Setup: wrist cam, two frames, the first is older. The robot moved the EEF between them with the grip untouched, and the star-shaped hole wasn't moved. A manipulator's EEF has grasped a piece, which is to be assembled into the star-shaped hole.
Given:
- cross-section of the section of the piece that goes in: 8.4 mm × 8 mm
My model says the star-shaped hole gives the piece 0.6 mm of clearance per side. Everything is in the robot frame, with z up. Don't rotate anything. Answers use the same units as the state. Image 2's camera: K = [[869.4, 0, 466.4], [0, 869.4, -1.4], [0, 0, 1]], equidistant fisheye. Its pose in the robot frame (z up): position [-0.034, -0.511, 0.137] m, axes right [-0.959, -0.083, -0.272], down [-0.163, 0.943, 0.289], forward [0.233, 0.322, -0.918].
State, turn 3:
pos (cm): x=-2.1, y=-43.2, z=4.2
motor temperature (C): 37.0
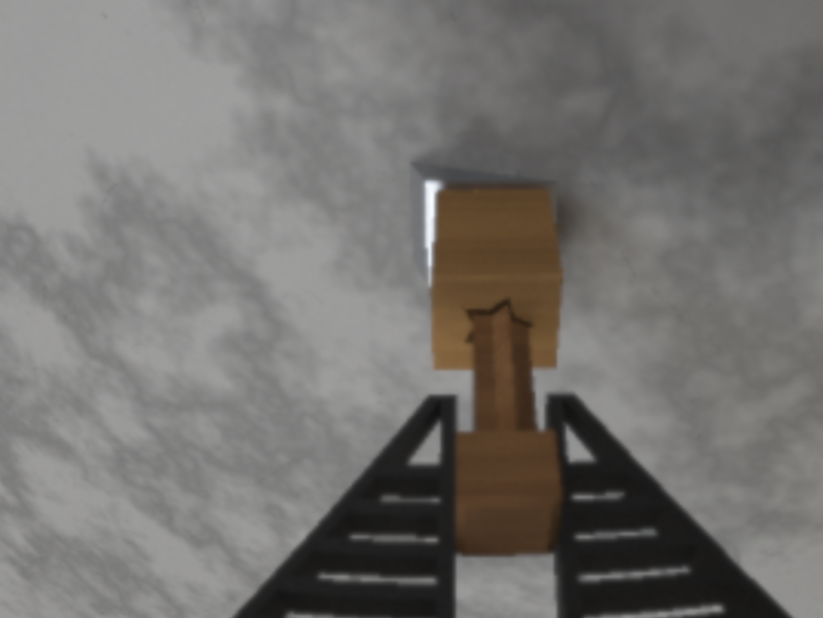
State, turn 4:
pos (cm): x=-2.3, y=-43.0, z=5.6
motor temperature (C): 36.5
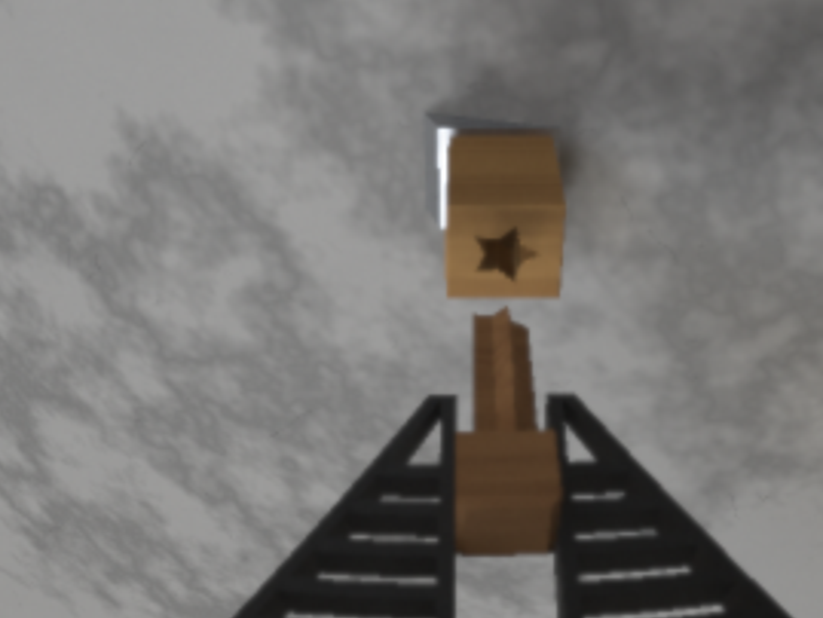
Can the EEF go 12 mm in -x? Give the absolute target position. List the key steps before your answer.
Now at x=-2.3, y=-43.0, z=5.6
Move by x=-1.2, y=0.0, z=0.0
x: -2.3 - 1.2 = -3.5
y: -43.0 + 0.0 = -43.0
z: 5.6 + 0.0 = 5.6
Answer: x=-3.5, y=-43.0, z=5.6
